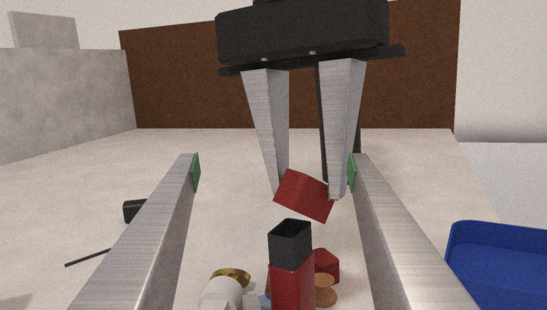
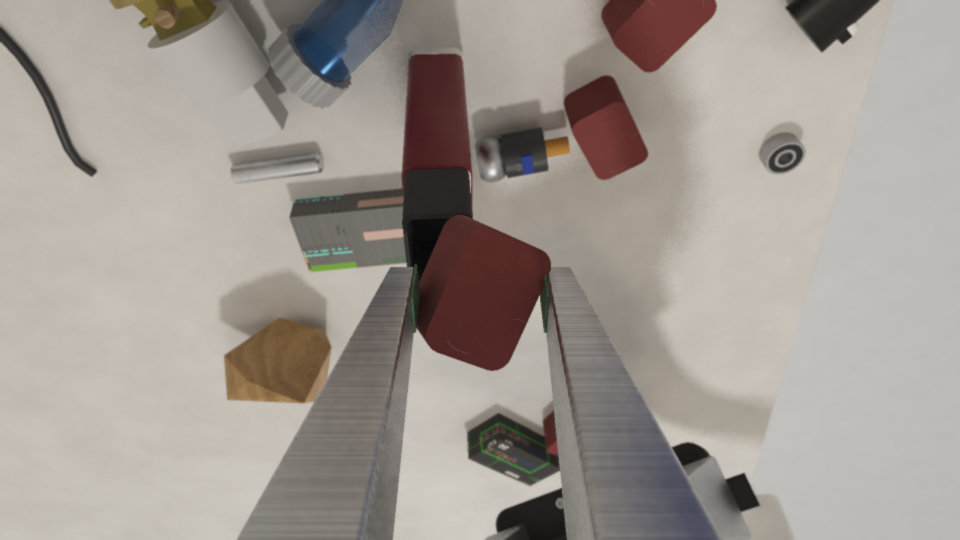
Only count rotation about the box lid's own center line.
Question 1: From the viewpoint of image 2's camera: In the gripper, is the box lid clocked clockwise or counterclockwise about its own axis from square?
clockwise
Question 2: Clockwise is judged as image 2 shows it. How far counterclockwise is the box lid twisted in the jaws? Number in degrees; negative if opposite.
-25
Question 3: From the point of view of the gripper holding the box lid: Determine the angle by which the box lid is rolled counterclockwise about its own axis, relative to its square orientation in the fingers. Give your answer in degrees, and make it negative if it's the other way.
-25
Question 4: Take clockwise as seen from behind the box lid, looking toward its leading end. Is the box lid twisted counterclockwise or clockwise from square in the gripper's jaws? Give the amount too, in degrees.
25° clockwise
